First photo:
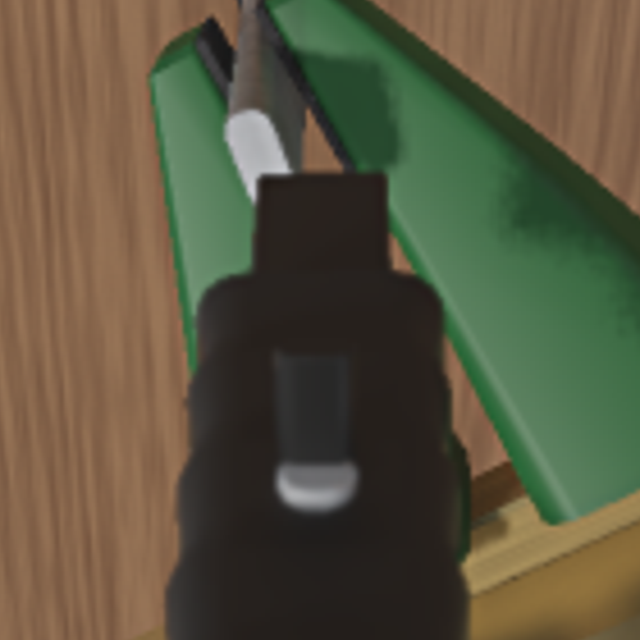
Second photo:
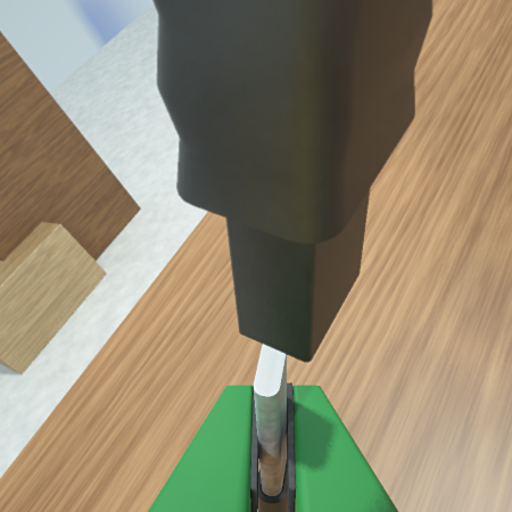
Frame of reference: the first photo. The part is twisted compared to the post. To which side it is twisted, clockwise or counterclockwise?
Clockwise
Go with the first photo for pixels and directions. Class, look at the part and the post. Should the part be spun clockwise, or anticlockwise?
anticlockwise
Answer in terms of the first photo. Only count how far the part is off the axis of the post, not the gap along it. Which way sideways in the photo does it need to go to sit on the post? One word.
left
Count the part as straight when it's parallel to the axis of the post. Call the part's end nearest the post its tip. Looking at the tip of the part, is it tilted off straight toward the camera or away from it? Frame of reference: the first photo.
Toward
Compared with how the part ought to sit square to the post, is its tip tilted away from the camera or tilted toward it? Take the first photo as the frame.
Toward it
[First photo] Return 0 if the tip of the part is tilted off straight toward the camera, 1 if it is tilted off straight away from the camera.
0
